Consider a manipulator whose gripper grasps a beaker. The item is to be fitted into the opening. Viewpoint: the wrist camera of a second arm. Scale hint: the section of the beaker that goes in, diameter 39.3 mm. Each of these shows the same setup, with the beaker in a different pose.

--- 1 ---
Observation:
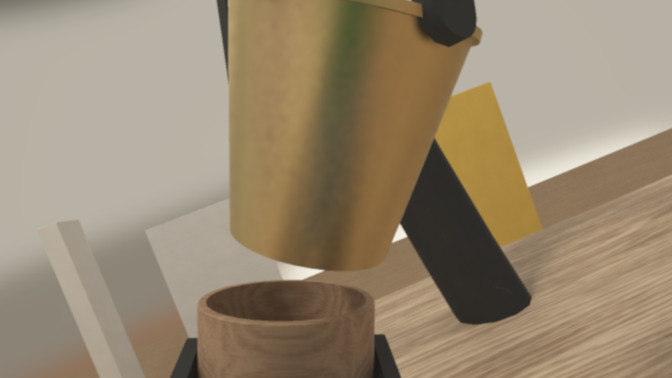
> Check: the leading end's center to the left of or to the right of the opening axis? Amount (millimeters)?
Right, 5.5 mm

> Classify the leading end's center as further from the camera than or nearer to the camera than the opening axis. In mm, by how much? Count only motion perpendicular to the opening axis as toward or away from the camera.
Nearer, 7.0 mm
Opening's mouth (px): [287, 297]
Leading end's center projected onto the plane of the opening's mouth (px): [308, 304]
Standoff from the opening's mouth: 16.8 mm

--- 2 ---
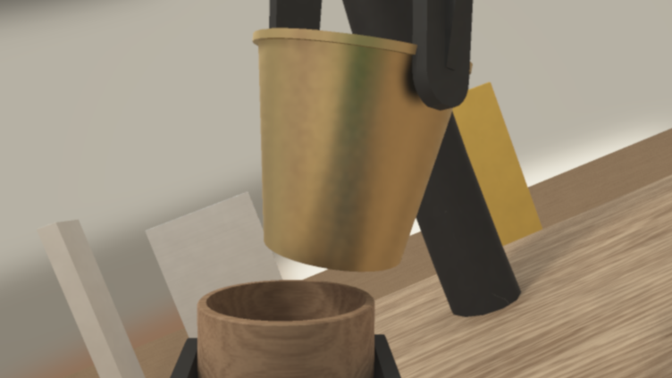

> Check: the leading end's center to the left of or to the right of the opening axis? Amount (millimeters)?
Right, 12.4 mm

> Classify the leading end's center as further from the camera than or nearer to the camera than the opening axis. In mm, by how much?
Further, 9.9 mm
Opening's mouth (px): [287, 297]
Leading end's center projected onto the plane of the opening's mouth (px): [332, 289]
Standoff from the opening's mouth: 12.0 mm

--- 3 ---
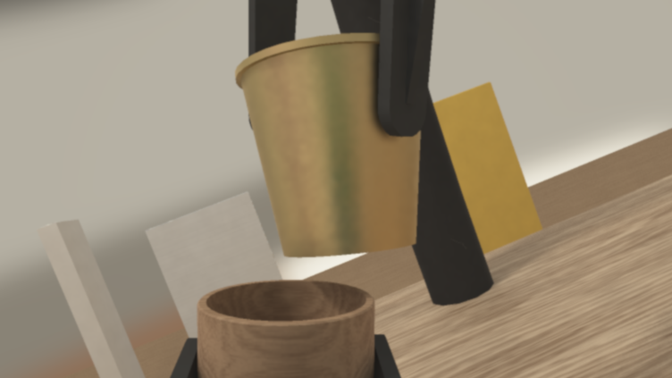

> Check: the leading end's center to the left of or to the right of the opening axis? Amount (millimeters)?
Right, 17.4 mm

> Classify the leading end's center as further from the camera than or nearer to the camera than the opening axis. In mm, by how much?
Further, 16.4 mm
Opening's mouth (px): [287, 297]
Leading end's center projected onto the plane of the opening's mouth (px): [349, 284]
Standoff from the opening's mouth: 10.8 mm

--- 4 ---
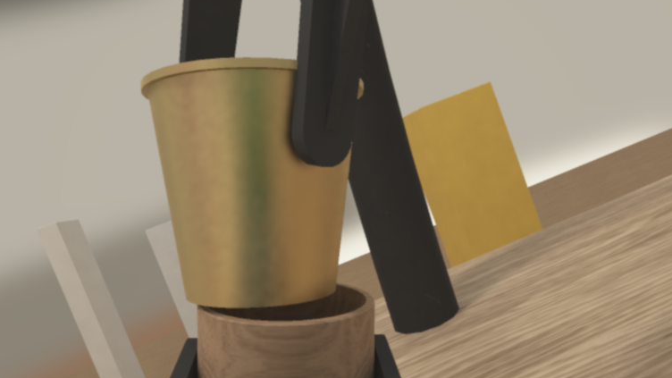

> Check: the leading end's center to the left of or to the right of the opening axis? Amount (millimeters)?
Left, 6.6 mm

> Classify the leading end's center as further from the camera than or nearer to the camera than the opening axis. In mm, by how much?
Further, 1.7 mm
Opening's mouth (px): [287, 297]
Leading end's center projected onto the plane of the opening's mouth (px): [262, 296]
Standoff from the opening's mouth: 1.4 mm
